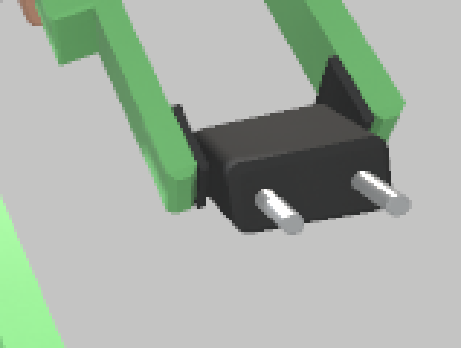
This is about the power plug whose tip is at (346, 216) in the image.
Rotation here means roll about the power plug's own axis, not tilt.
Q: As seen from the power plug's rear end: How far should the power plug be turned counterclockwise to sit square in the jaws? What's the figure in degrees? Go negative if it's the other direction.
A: -6

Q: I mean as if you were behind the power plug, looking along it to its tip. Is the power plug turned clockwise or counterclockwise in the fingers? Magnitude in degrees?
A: counterclockwise, 6°

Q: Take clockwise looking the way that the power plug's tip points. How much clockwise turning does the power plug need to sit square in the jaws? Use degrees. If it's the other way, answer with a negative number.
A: +6

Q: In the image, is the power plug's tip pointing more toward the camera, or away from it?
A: toward
